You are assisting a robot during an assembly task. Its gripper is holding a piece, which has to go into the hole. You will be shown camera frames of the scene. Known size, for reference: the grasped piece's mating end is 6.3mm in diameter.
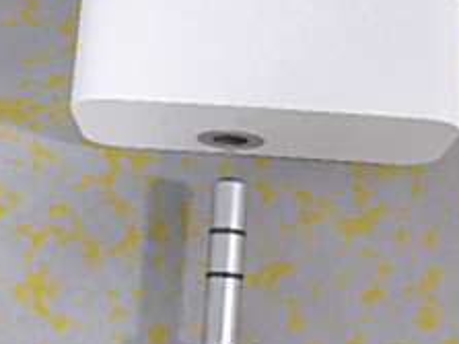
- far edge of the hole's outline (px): (230, 144)
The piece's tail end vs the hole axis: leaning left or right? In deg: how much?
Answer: 0°
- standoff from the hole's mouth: 7.7 mm
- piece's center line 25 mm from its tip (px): (221, 323)
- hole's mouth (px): (230, 139)
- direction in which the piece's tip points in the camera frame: [0.07, -0.98, 0.16]
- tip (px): (231, 180)
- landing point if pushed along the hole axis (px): (233, 137)
